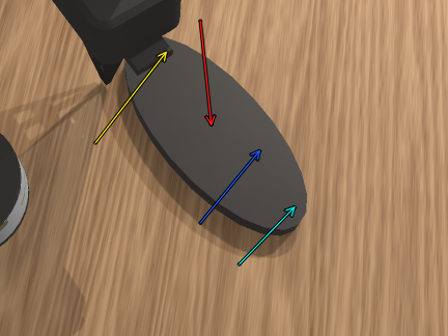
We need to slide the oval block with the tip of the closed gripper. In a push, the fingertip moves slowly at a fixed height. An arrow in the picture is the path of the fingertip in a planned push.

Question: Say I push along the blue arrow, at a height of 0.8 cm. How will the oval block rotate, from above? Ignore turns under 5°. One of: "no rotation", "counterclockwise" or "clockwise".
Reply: counterclockwise
